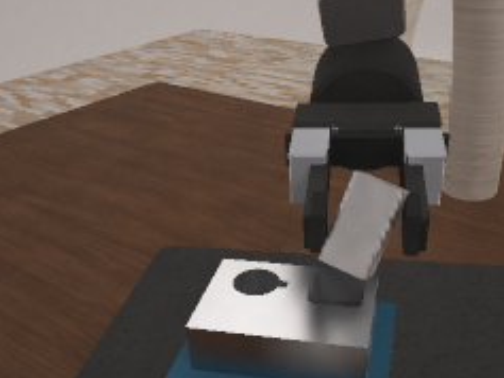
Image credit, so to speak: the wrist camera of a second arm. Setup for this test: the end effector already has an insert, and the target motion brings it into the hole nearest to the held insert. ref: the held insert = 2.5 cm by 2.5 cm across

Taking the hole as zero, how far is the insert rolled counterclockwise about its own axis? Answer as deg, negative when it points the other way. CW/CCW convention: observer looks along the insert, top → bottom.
-9
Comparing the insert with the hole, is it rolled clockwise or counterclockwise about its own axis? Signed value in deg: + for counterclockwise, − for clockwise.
-9
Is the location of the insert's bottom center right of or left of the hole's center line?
Right
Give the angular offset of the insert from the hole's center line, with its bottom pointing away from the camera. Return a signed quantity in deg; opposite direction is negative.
-20
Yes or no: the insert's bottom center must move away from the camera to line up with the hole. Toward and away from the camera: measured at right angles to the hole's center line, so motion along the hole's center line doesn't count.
No
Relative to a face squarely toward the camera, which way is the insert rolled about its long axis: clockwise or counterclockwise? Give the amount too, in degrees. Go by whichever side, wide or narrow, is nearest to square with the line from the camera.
7° clockwise
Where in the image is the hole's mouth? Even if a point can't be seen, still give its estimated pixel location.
(337,289)
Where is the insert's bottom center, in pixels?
(346,266)
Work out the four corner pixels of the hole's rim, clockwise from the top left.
(314,272), (367,277), (361,308), (305,302)
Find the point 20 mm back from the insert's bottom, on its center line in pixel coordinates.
(363,227)
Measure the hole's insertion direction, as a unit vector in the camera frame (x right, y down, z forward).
[0.04, 0.83, 0.55]
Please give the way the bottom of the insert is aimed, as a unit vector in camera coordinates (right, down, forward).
[-0.36, 0.90, 0.26]
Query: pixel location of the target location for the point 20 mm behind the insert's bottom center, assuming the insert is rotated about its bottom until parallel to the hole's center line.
(347,229)
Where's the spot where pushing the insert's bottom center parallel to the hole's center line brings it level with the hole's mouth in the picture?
(345,283)
